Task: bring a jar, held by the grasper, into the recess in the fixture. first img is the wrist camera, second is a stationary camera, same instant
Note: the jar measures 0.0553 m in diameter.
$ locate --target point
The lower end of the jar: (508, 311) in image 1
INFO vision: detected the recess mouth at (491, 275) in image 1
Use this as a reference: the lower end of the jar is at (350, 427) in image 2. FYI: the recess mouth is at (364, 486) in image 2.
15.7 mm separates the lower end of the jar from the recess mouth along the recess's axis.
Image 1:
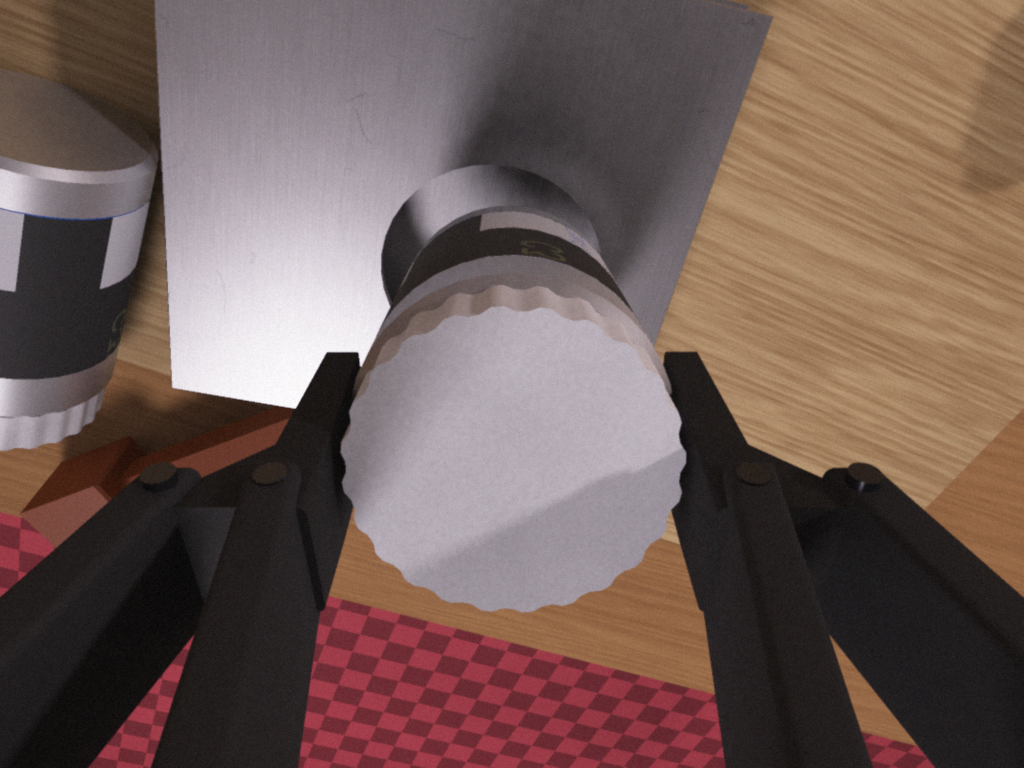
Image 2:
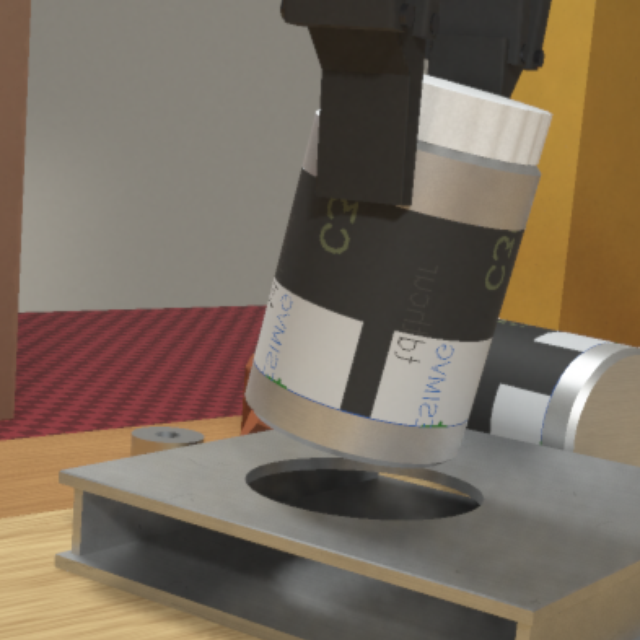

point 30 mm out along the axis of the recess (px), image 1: (488, 327)
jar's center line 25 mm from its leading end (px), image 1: (509, 342)
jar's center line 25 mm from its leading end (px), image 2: (376, 333)
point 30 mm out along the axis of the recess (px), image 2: (375, 371)
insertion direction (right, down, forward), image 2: [-0.09, 0.98, 0.18]
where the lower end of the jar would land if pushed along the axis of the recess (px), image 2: (345, 487)
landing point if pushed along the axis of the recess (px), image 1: (508, 285)
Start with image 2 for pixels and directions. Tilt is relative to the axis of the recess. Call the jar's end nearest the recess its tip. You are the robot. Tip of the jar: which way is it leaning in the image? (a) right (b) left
b
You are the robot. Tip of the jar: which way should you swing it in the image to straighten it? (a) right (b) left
a
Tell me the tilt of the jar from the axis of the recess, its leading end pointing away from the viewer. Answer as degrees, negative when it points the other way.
5
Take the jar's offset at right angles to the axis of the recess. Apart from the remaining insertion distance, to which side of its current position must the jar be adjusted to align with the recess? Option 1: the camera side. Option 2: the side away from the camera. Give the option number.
2
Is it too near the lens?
Yes
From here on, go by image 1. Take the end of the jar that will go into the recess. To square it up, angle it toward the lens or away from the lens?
Toward the lens
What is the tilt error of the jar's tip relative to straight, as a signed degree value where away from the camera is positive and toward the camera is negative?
+11°
